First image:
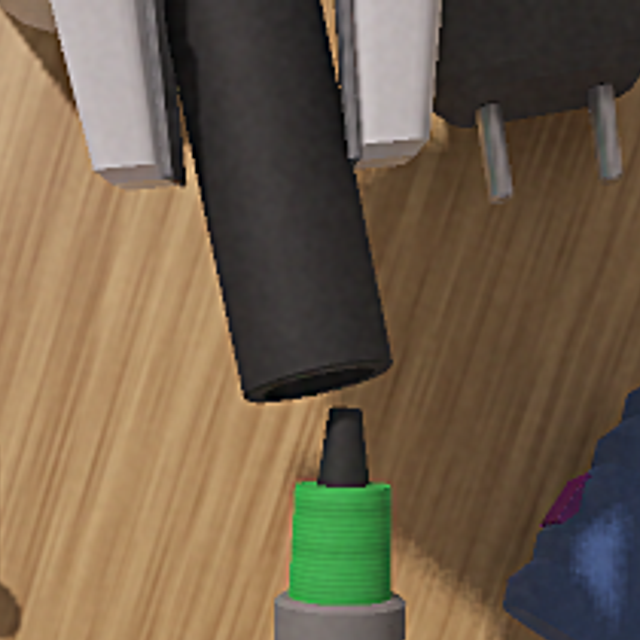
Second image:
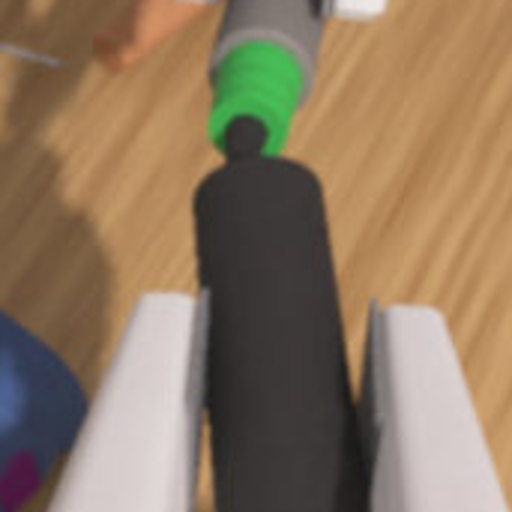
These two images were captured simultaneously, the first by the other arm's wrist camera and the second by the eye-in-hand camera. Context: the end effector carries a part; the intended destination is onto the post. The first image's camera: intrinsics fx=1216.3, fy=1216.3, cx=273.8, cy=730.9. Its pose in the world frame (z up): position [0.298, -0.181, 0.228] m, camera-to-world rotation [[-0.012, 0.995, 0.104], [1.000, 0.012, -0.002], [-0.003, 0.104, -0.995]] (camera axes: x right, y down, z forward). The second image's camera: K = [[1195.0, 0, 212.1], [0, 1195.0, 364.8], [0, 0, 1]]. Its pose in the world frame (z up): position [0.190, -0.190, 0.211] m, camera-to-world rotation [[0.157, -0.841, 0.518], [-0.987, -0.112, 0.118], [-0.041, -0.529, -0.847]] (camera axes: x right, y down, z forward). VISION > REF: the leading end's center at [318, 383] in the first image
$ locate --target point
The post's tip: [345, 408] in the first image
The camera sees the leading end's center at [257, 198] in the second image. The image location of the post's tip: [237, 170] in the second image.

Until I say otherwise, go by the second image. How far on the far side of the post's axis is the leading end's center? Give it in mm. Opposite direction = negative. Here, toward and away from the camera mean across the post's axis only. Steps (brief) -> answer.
The second image: leading end at [257, 198], post at [237, 170]
The first image: leading end at [318, 383], post at [345, 408]
Let g be the gap along the axis, d the offset away from the second image's camera, and s the offset to the right in the second image
s ≈ 2.9 mm
In the second image it looks 2.5 mm out along the axis: 0.63 g + 0.78 d - 0.01 s = 2.5
In the first image it looks 2.3 mm out along the axis: 1.0 g + 0.03 d = 2.3
Solving: g = 2.3 mm, d = 1.4 mm
Answer: 1.4
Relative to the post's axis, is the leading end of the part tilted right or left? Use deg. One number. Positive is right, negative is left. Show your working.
Leading end at [257, 198]
30 mm back along its center line: [283, 429]
If it were straight, that would be at [214, 396]
The difference has a component of 75.7 px right
At about 10.25 px/mm, that's 75.7 / 10.25 = 7.4 mm
Its back end leans asin(7.4 / 30) = 14° that way, so its leading end points left
Answer: -14
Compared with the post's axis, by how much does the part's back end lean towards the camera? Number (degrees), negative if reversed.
-8
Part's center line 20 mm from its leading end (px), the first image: [275, 174]
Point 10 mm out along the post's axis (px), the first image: [348, 298]
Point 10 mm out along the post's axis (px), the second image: [224, 228]
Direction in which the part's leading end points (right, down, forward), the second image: [-0.06, -0.84, 0.54]
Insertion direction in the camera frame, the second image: [0.16, -0.73, 0.67]
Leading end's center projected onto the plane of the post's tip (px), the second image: [260, 186]
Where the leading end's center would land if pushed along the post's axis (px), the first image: [317, 407]
